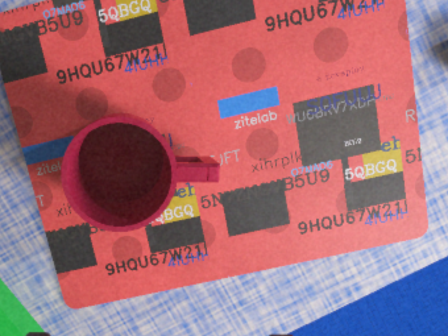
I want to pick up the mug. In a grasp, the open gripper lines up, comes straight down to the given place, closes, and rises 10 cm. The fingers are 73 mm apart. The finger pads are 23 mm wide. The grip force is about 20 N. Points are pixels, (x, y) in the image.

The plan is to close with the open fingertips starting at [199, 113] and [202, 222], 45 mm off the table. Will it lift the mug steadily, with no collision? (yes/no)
yes
